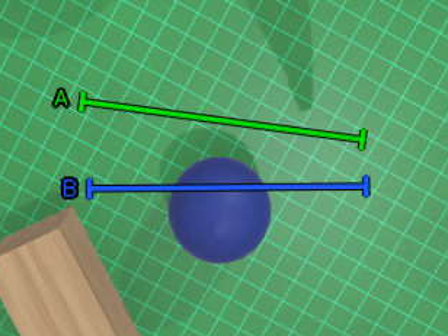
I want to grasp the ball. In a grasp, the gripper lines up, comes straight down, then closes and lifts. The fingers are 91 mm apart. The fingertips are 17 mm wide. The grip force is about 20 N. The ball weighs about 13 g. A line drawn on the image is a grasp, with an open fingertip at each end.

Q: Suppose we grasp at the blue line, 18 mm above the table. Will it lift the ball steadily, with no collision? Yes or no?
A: Yes
